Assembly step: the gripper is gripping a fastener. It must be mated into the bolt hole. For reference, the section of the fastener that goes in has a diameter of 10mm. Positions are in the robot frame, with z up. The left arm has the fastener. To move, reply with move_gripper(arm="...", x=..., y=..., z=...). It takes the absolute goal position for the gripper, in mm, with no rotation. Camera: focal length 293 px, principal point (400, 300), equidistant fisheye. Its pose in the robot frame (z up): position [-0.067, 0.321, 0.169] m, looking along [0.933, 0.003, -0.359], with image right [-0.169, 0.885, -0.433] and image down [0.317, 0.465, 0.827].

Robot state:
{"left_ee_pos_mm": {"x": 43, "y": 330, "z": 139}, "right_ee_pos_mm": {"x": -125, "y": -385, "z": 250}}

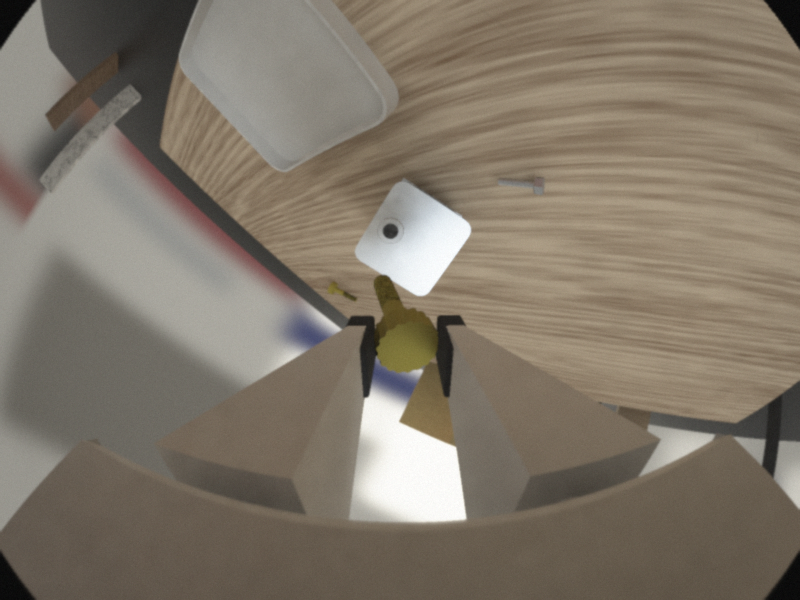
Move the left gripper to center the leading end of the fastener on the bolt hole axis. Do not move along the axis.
move_gripper(arm="left", x=30, y=322, z=127)

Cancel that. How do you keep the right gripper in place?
move_gripper(arm="right", x=-125, y=-385, z=250)
